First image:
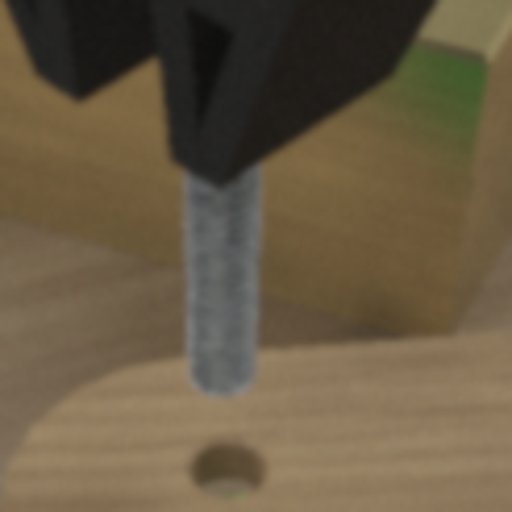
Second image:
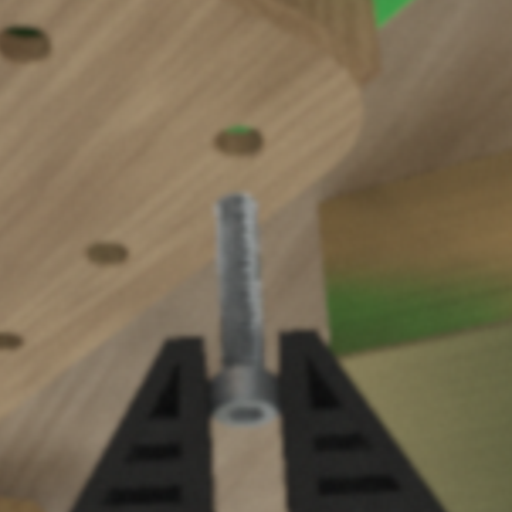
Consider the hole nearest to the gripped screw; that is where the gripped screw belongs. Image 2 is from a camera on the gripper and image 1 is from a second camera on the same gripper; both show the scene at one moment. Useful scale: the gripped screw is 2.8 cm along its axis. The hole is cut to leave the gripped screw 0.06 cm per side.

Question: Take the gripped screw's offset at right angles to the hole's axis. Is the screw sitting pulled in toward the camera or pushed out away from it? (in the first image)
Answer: Pulled in toward the camera, 1.5 mm.
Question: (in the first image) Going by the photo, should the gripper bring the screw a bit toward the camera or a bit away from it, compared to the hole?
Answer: A bit away from the camera, 1.5 mm.
